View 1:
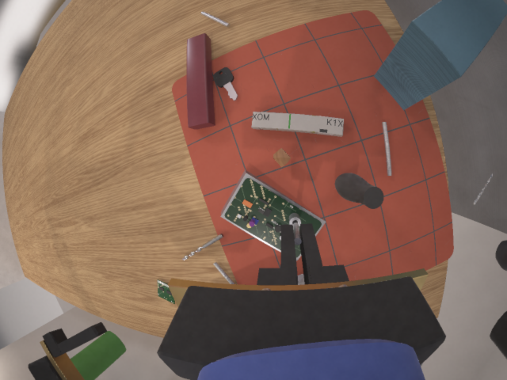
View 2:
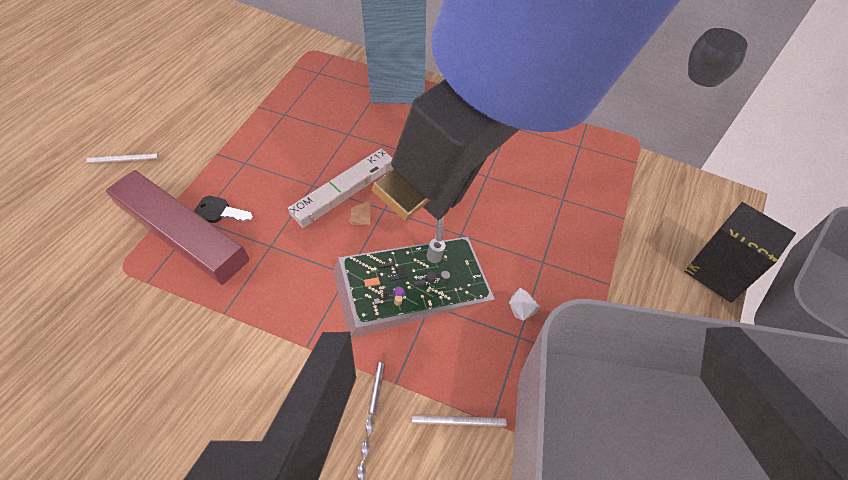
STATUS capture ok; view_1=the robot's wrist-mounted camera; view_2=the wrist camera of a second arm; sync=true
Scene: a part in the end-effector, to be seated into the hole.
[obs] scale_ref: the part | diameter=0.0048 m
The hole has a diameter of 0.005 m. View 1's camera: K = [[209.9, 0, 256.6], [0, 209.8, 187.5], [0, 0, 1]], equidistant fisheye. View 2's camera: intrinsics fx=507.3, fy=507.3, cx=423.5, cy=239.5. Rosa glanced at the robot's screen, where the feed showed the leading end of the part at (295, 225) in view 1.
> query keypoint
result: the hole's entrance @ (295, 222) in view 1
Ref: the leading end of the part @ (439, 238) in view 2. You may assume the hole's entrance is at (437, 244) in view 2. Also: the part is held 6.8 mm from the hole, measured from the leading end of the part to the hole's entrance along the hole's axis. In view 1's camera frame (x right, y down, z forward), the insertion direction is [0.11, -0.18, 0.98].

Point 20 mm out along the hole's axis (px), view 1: (296, 230)
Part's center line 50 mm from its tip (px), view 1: (297, 240)
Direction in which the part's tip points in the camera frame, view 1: [0.16, -0.02, 0.99]
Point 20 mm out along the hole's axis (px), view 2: (443, 226)
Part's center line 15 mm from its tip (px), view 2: (439, 222)
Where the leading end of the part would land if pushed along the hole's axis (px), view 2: (437, 244)
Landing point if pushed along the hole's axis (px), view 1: (295, 222)
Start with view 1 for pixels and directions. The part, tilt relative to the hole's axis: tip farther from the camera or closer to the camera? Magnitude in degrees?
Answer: Farther, 9 degrees
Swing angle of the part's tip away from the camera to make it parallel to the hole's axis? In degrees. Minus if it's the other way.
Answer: -9
